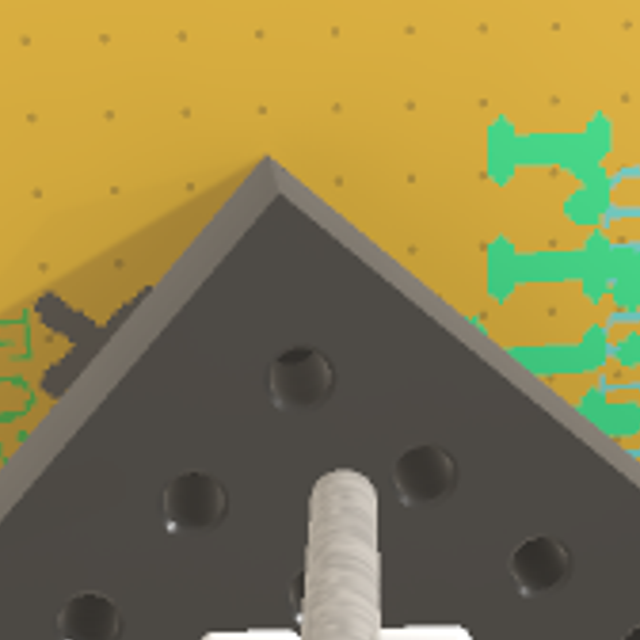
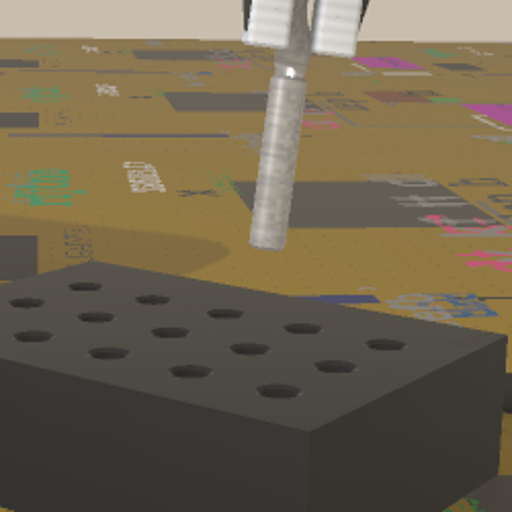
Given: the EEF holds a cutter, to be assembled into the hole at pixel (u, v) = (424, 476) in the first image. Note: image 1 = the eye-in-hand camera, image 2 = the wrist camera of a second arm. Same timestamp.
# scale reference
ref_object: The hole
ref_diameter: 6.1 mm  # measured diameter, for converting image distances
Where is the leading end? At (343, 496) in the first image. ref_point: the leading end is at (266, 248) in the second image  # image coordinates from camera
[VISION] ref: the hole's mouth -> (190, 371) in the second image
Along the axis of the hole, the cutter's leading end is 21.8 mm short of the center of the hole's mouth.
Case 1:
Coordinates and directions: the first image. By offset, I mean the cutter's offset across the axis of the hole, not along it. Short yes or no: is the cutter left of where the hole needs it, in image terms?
Yes
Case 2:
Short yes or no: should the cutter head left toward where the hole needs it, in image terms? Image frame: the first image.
No
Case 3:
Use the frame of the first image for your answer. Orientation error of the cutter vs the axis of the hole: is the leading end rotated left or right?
right
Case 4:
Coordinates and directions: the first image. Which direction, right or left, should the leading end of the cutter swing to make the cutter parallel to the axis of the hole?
left
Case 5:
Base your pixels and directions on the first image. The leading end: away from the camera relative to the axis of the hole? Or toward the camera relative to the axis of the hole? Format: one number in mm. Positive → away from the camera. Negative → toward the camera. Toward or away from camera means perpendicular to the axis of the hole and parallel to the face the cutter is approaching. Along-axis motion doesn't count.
-10.9
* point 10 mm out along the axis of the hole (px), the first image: (441, 517)
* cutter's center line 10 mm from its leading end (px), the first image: (342, 558)
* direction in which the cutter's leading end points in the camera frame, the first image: [-0.01, -0.28, 0.96]
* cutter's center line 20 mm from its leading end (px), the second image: (283, 118)
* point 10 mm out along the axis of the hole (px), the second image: (191, 311)
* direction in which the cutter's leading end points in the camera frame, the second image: [-0.13, 0.98, 0.17]
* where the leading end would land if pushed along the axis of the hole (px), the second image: (262, 385)
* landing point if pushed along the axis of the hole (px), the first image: (320, 408)
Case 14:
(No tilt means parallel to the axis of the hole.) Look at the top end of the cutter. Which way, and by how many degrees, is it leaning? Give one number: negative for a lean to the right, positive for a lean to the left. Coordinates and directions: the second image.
-6°
